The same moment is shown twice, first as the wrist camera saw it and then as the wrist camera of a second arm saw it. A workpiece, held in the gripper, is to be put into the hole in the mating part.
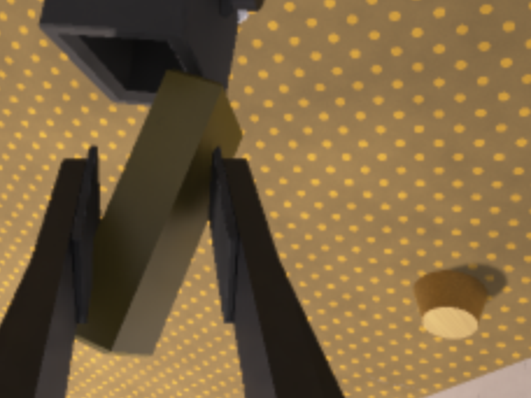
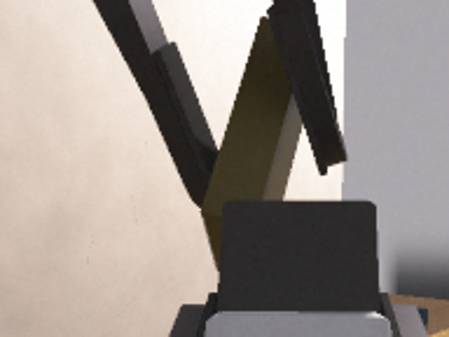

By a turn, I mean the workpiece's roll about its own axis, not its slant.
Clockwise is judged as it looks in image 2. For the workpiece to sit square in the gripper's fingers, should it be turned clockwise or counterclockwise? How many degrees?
counterclockwise, 16.4°
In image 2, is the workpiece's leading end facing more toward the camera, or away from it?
toward
